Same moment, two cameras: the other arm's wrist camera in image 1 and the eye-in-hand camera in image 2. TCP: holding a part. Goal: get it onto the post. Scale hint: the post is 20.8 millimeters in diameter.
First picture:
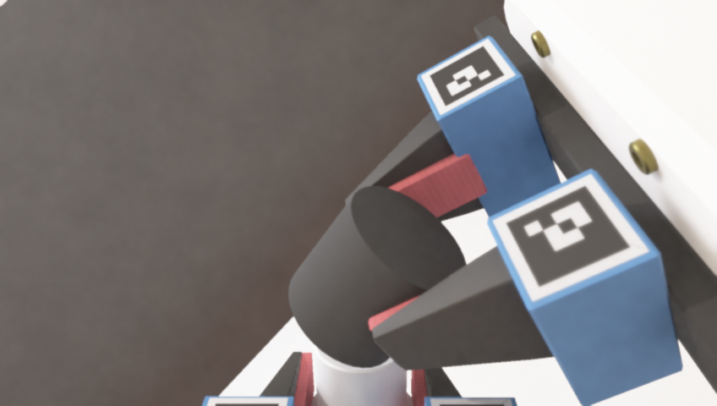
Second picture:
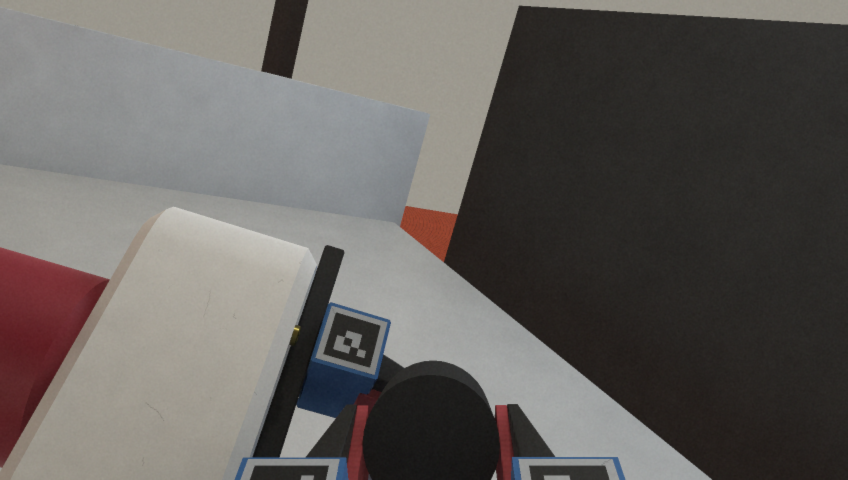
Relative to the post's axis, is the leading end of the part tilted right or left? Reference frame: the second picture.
right

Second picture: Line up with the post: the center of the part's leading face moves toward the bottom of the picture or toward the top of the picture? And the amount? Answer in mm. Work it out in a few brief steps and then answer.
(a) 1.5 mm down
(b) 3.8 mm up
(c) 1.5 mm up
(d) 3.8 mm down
Leading end at (433, 418), post at (433, 448)
Gap along the axis ≈ 9.5 mm
Pushed straight on, it lands at (421, 431)
Its miss has a component of 16.2 px toward the top of the picture
Scale that way ≈ 4.22 px/mm
Offset = 16.2 / 4.22 = 3.8 mm
Final answer: d

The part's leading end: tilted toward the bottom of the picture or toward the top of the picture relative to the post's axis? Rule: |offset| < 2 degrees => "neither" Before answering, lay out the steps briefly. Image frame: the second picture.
Leading end at (433, 418)
20 mm back along its center line: (431, 439)
If it were straight, that would be at (461, 386)
The difference has a component of 49.3 px toward the bottom of the picture
At about 4.91 px/mm, that's 49.3 / 4.91 = 10.0 mm
Its back end leans asin(10.0 / 20) = 30° that way, so its leading end points toward the top of the picture
Final answer: up
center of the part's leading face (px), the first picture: (344, 312)
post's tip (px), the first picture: (360, 339)
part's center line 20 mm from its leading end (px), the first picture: (398, 250)
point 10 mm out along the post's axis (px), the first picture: (359, 300)
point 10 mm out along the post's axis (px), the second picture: (446, 435)
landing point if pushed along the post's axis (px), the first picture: (345, 349)
